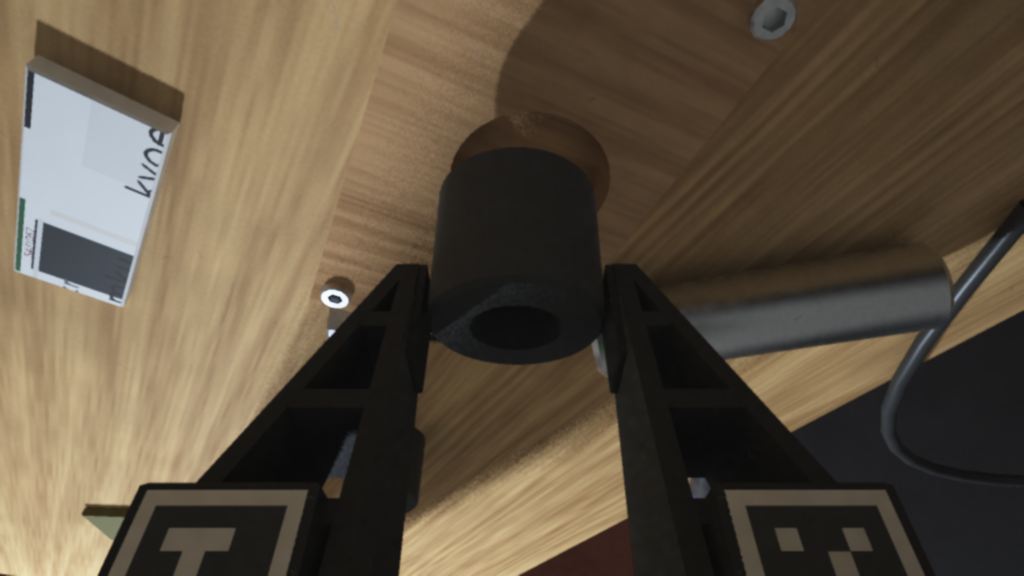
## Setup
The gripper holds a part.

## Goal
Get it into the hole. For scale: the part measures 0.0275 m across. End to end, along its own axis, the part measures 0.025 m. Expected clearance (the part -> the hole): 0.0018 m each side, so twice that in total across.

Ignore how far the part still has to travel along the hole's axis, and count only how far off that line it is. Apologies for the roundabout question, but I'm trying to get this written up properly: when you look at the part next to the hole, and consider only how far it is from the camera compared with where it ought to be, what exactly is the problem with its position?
It's too close to the camera

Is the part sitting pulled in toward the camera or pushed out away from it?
Pulled in toward the camera, 4 mm.

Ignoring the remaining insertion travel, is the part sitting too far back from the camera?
No.

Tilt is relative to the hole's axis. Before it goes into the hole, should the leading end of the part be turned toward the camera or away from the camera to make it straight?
away

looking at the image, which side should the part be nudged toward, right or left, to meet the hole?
right
